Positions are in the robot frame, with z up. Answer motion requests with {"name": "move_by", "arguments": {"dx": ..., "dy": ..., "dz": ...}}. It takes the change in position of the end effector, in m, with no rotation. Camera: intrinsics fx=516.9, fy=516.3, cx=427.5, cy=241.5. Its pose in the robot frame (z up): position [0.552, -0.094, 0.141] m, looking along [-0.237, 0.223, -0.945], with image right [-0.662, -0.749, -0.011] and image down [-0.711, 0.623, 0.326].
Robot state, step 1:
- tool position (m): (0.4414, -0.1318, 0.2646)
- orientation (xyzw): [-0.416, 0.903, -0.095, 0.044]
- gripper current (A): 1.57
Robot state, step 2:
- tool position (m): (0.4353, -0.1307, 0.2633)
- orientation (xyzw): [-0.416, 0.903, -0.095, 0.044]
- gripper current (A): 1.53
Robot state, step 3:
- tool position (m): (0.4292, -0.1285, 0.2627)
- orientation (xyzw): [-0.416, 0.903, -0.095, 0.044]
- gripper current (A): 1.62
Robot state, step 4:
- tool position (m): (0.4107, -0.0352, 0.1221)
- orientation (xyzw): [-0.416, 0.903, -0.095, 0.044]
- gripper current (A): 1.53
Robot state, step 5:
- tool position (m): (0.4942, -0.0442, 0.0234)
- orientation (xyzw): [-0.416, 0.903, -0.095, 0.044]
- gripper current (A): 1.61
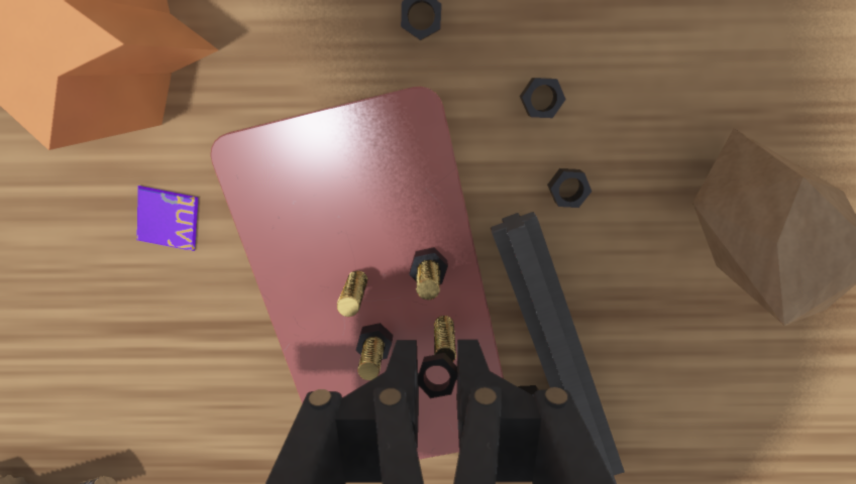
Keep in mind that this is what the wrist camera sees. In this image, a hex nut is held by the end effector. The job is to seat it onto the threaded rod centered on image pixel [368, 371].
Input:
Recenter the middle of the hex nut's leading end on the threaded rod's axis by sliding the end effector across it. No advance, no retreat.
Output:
{"name": "move_by", "arguments": {"dx": 0.0111, "dy": 0.0152, "dz": 0.0000}}

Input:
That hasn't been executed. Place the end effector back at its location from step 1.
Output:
{"name": "move_by", "arguments": {"dx": -0.0528, "dy": -0.0876, "dz": 0.2412}}

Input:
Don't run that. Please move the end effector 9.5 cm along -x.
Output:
{"name": "move_by", "arguments": {"dx": -0.0950, "dy": 0.0000, "dz": 0.0000}}
